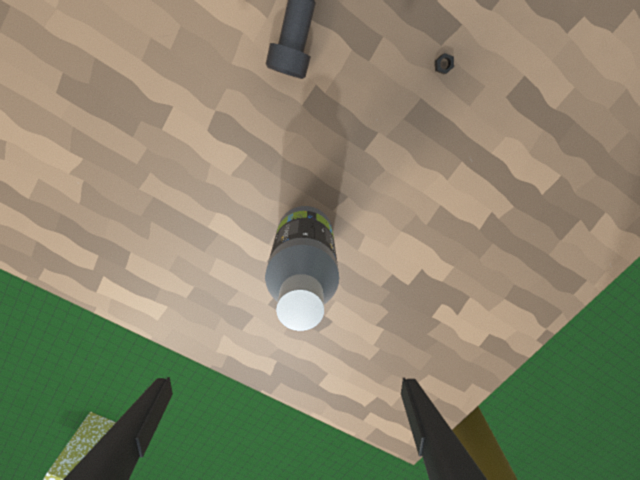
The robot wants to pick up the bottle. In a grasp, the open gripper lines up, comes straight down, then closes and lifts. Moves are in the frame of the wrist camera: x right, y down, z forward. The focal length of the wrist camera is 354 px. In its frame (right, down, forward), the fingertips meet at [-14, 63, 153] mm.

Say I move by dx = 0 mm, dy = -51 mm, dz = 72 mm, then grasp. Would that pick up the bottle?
No
